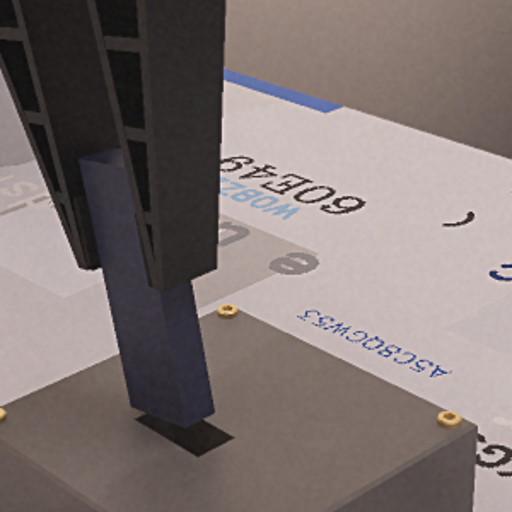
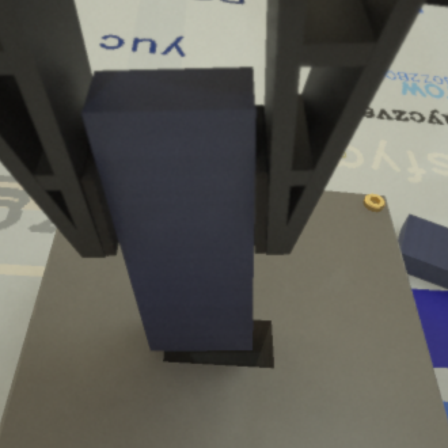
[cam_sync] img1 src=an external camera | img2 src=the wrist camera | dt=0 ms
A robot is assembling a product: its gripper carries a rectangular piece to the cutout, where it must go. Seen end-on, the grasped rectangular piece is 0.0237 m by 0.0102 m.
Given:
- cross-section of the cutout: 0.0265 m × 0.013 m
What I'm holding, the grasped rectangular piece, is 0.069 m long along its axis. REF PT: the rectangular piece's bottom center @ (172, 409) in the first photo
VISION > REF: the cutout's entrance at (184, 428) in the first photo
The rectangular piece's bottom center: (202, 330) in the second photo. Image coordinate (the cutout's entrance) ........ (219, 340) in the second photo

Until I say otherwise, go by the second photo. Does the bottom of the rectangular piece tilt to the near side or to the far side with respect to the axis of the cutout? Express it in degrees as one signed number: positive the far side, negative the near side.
2
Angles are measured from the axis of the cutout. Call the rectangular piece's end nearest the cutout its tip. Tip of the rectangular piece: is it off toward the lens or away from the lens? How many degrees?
Away from the lens, 2°
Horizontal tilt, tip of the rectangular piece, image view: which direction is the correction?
Left
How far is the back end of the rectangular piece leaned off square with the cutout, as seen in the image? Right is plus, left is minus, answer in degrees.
-8°
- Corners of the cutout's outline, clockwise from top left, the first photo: (134, 419), (171, 401), (235, 437), (197, 457)
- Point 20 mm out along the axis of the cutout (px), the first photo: (179, 363)
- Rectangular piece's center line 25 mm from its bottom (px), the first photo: (155, 323)
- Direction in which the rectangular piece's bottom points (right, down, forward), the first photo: [0.13, 0.87, 0.47]
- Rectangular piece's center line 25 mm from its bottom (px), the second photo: (194, 269)
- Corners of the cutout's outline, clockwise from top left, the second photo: (167, 313), (271, 320), (274, 368), (162, 361)
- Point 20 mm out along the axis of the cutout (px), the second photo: (229, 294)
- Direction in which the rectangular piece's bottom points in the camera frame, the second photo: [0.03, 0.67, 0.74]
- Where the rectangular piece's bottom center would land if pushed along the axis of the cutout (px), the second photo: (200, 338)
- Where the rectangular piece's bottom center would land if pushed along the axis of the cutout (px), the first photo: (173, 421)
